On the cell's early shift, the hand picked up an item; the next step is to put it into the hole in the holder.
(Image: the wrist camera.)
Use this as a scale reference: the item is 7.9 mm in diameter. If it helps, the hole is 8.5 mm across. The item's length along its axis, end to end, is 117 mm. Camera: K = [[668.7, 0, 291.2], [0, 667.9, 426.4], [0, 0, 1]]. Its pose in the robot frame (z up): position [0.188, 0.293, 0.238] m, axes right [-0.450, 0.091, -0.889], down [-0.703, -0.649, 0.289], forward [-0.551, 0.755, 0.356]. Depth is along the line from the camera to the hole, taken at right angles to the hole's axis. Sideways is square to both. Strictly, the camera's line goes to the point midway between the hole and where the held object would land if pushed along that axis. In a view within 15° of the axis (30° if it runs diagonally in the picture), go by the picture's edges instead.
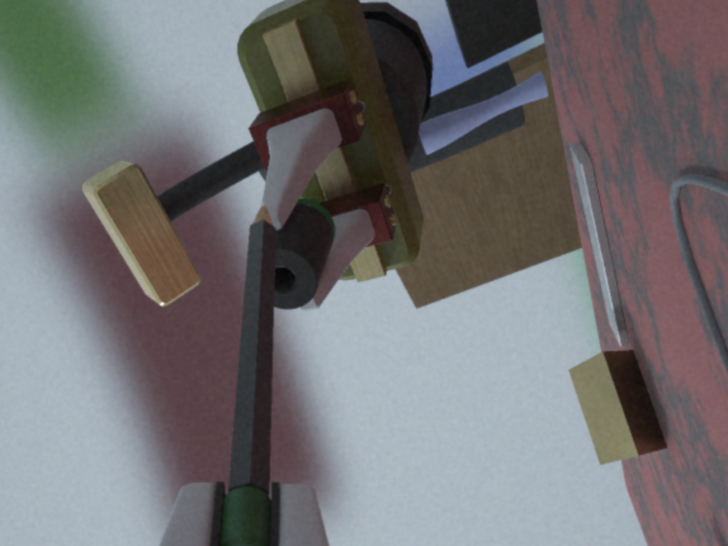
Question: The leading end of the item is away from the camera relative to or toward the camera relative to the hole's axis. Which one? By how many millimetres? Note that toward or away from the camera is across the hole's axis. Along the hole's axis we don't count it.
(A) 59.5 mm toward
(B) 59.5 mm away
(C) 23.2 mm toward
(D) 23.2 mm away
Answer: C
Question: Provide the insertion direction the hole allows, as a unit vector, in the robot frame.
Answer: [0.00, 0.99, -0.14]
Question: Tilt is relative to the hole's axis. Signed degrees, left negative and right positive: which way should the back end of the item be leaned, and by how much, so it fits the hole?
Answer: -11.8°
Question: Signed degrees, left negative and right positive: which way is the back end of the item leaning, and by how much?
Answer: +11.8°
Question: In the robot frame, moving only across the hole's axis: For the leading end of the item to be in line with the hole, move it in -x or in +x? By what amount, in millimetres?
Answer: -x, 25.9 mm
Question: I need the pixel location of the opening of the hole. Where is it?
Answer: [282, 280]
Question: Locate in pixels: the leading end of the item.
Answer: [263, 202]
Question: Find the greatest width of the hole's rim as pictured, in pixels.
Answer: 27 px
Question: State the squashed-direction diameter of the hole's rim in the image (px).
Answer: 23 px
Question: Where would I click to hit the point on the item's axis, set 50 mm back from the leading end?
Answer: [258, 306]
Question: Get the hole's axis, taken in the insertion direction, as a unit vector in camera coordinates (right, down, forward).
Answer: [0.21, -0.68, 0.70]
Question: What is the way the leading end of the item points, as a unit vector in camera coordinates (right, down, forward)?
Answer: [0.00, -0.71, 0.71]
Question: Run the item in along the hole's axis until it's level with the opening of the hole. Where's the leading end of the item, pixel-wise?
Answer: [267, 195]
